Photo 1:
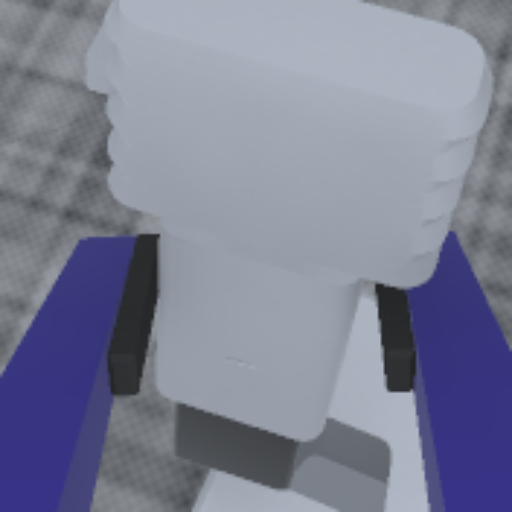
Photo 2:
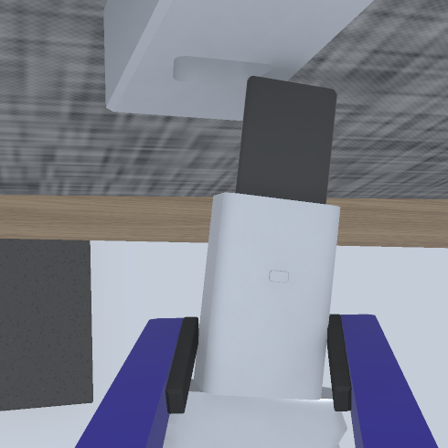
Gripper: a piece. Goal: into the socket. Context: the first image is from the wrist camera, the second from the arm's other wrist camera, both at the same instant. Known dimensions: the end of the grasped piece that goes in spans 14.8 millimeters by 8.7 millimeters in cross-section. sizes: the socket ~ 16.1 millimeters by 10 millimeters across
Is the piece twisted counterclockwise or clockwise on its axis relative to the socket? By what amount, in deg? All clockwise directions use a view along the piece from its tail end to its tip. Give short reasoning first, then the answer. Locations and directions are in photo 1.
Across its tip, its midline runs from (186, 425) to (294, 460)
Matched to the socket, that would run from (189, 419) to (291, 467)
So it's rolled about 7° counterclockwise
Answer: 7 degrees counterclockwise

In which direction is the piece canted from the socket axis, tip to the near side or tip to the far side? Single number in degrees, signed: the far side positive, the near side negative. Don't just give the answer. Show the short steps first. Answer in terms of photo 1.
If it were straight, the piece would be seen about 19° from end-on
It's seen about 25° from end-on
Its tail end leans 25 - 19 = 6° to the far side, so its tip points to the near side
Answer: -6

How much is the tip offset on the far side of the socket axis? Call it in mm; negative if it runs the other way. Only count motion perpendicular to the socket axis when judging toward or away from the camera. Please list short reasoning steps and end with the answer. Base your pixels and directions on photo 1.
Photo 1: tip at (239, 442), socket at (331, 462)
Photo 2: tip at (287, 87), socket at (217, 72)
Let g be the gap along the axis, d the offset away from photo 1's camera, and s the offset to the right in photo 1
s ≈ -10.3 mm
In photo 1 it looks 3.7 mm out along the axis: 0.29 g + 0.95 d + 0.11 s = 3.7
In photo 2 it looks 2.9 mm out along the axis: 0.92 g + 0.37 d + 0.12 s = 2.9
Solving: g = 2.8 mm, d = 4.2 mm
Answer: 4.2

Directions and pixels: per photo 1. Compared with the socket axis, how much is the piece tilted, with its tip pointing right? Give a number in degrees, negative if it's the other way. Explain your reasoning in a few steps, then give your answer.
Tip at (239, 442)
50 mm back along its center line: (276, 194)
If it were straight, that would be at (177, 259)
The difference has a component of 111.7 px right
At about 11.35 px/mm, that's 111.7 / 11.35 = 9.8 mm
Its tail end leans asin(9.8 / 50) = 11° that way, so its tip points left
Answer: -11
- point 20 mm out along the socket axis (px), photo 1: (323, 405)
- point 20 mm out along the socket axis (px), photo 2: (224, 193)
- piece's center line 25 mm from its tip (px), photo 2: (271, 241)
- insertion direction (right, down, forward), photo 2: [-0.06, -0.98, 0.17]
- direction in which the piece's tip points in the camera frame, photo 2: [0.10, -0.99, 0.03]
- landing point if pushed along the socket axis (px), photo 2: (286, 71)
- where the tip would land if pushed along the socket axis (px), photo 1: (242, 450)

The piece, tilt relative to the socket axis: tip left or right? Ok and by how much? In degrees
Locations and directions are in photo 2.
10 degrees right

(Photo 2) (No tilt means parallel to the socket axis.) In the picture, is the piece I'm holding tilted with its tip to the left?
No
